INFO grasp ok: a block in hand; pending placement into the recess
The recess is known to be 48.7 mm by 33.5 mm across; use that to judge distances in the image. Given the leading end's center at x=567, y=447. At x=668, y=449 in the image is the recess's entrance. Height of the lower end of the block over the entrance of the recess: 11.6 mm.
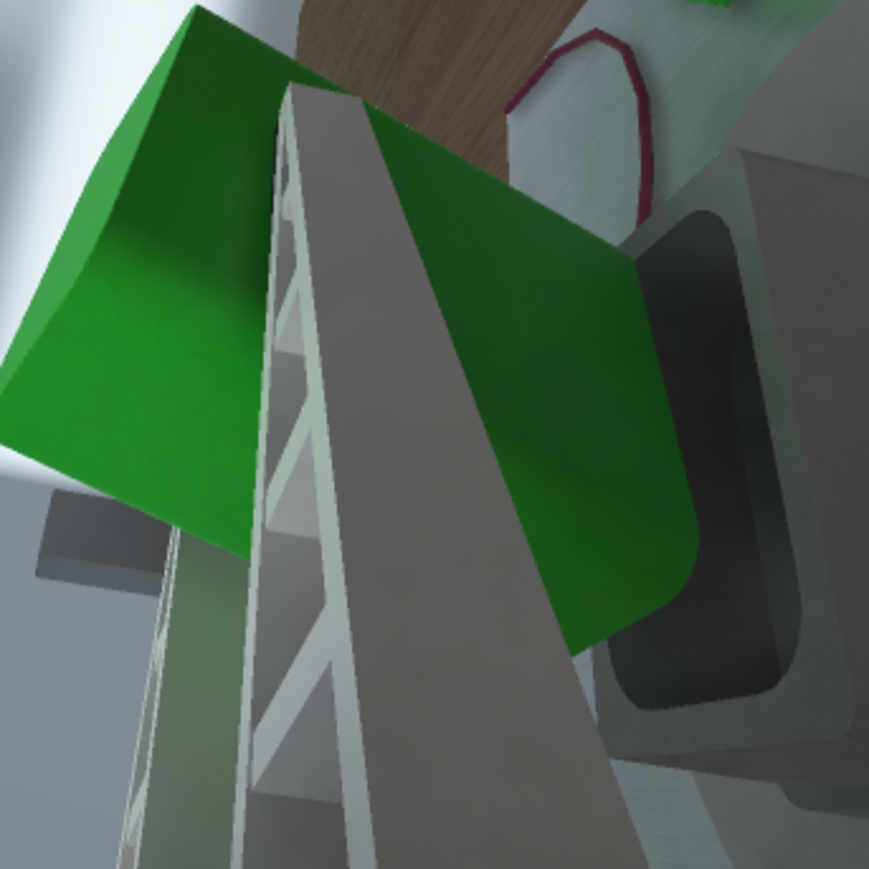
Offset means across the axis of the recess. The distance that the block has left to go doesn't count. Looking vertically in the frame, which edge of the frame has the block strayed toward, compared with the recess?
The bottom edge
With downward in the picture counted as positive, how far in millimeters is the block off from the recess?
+1.7 mm
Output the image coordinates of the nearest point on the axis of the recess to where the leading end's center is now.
x=568, y=430
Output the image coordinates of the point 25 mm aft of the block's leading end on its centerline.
x=372, y=343
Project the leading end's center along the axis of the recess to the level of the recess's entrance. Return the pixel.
x=668, y=465
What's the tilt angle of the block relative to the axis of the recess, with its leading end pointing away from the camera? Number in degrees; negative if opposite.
9
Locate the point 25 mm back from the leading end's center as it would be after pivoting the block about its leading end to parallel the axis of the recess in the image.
x=343, y=405
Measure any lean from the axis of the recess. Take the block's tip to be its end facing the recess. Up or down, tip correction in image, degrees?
Up 15°
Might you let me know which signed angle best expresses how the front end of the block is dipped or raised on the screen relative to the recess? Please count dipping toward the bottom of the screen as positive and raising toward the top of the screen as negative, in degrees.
+15°
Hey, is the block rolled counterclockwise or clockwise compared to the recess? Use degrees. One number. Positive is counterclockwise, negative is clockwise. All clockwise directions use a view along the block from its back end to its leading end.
18
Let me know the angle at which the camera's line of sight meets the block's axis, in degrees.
57
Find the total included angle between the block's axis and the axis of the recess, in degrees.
18
